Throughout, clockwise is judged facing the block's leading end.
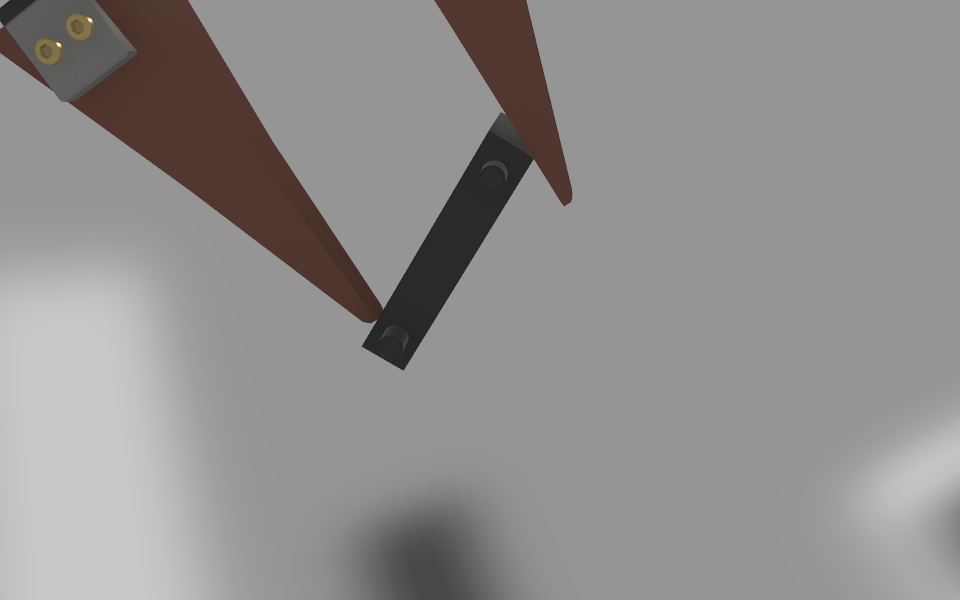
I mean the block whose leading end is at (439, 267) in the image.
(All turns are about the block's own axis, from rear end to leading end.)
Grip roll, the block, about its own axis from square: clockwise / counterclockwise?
counterclockwise
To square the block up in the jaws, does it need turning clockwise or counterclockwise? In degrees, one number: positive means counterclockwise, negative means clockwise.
-26.5
